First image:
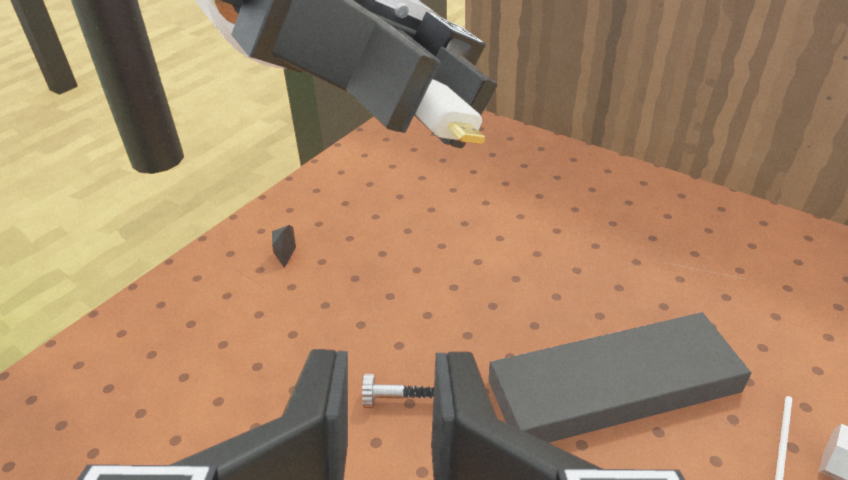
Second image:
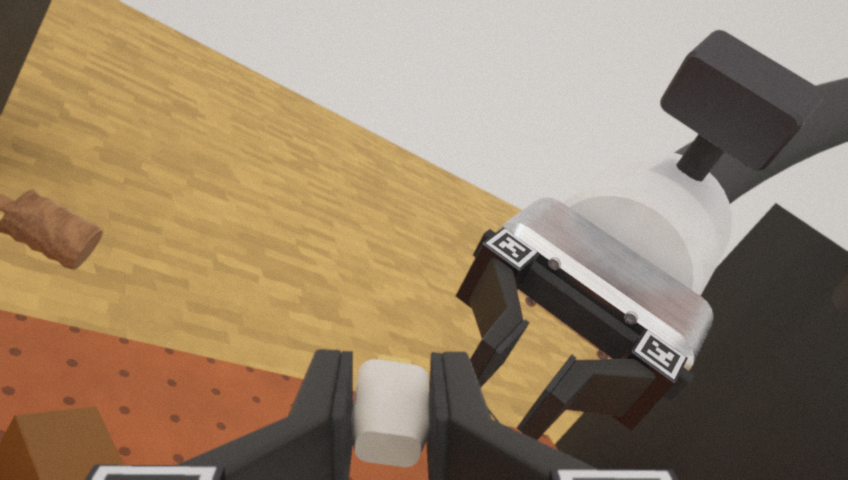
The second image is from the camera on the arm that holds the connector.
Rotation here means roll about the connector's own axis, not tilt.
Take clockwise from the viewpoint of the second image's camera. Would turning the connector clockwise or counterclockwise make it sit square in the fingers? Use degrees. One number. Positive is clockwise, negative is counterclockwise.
-7.5

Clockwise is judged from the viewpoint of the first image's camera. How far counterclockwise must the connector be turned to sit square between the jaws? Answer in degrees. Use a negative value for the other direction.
-7.5

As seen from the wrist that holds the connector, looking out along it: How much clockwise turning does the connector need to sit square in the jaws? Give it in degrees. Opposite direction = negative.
-7.5

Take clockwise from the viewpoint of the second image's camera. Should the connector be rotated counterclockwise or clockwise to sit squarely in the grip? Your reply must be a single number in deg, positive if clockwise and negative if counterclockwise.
-7.5
